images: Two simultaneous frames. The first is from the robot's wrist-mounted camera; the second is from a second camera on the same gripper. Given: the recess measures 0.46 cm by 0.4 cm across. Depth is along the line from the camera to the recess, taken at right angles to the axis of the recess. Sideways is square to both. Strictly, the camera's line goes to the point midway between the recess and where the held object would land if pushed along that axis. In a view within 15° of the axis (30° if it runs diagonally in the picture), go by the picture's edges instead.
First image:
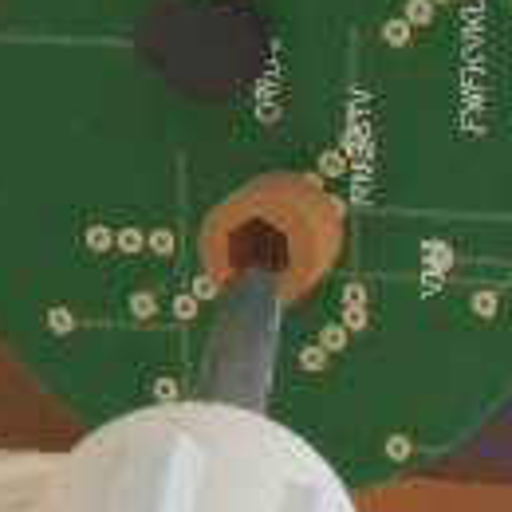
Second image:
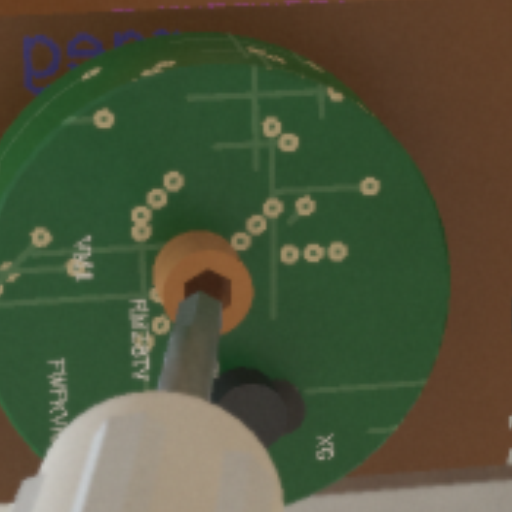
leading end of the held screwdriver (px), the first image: (252, 294)
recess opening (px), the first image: (258, 251)
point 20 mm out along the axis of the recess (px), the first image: (163, 330)
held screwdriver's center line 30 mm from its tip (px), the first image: (218, 455)
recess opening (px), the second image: (207, 294)
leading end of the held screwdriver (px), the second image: (200, 313)
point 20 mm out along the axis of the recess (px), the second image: (249, 371)
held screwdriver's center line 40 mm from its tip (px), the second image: (165, 479)
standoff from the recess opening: 8 mm
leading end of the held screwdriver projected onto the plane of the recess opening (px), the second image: (186, 285)
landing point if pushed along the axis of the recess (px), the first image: (285, 265)
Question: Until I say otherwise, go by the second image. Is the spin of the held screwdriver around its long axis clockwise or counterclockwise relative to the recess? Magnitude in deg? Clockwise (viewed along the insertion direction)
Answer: 0°
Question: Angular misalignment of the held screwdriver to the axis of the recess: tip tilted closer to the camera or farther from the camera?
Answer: farther
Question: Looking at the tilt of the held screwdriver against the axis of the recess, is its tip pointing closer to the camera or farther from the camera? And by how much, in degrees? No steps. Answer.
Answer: farther, 7°
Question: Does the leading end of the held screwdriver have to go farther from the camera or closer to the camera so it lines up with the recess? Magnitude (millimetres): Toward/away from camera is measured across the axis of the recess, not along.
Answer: farther, 2 mm
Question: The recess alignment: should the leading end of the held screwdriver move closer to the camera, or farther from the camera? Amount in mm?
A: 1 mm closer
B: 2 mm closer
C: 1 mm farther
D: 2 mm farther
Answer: D
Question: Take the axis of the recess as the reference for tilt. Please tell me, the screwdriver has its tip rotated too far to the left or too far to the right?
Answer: Too far to the right.
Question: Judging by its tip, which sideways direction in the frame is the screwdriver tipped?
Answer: Right
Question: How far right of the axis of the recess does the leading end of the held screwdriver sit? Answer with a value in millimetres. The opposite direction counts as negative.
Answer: -1
